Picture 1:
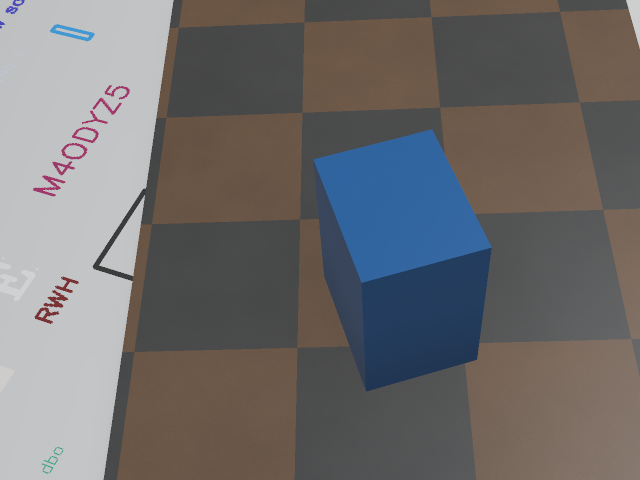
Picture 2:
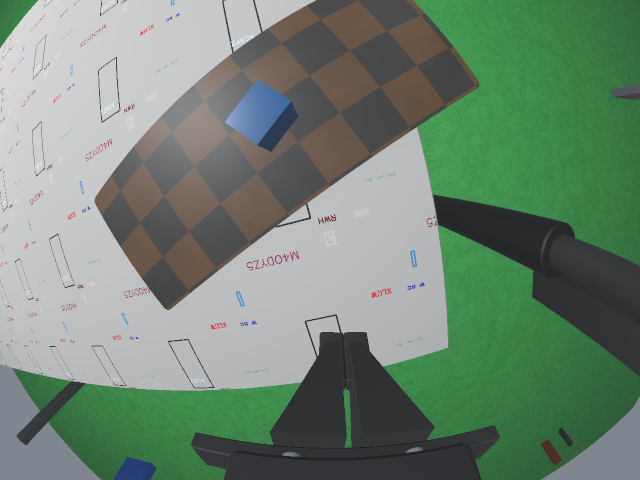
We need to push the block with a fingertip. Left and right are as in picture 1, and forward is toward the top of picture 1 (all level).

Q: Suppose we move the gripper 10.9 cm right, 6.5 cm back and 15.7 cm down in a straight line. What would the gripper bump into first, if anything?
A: Nothing
